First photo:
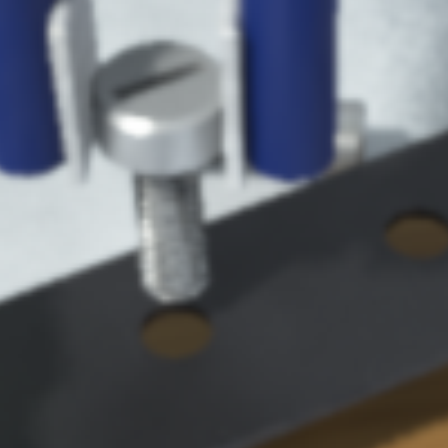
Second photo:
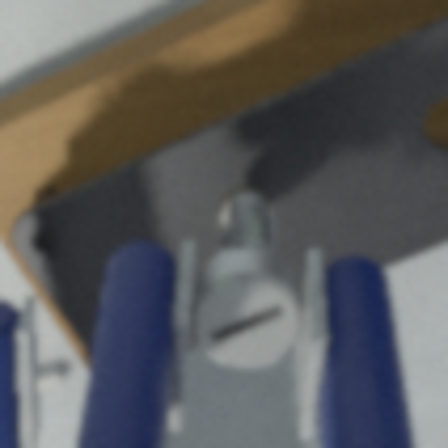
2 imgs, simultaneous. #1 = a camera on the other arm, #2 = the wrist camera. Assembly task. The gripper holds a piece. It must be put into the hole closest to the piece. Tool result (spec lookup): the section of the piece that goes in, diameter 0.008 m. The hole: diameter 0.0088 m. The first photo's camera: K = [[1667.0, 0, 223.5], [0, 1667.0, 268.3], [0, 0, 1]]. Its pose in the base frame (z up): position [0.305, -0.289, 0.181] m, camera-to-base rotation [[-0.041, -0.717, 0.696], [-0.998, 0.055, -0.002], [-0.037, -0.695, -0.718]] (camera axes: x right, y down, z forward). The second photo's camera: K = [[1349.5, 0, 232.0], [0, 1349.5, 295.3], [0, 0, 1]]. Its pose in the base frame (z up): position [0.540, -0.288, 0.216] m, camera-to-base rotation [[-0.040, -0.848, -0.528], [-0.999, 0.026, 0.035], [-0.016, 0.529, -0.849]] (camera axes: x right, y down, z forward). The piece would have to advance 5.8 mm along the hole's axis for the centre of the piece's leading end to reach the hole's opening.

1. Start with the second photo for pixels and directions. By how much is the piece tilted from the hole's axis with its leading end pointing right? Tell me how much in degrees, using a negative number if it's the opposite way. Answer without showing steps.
0
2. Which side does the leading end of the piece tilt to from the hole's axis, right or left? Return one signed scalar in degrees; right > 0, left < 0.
0
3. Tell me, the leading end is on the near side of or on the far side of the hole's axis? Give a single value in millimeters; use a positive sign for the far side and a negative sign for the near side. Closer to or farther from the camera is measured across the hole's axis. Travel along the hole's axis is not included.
-3.2
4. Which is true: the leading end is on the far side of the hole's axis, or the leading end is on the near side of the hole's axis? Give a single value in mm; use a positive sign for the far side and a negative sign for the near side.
-3.2
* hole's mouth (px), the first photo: [176, 329]
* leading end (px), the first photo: [175, 278]
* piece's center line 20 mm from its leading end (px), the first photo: [165, 153]
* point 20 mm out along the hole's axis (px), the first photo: [166, 211]
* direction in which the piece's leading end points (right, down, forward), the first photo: [0.04, 0.69, 0.72]
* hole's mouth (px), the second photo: [247, 213]
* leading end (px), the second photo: [248, 213]
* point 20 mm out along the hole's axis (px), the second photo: [246, 280]
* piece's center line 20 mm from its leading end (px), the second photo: [247, 282]
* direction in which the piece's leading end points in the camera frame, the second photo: [0.02, -0.53, 0.85]
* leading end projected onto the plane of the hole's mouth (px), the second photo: [248, 195]
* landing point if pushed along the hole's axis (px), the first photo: [178, 310]
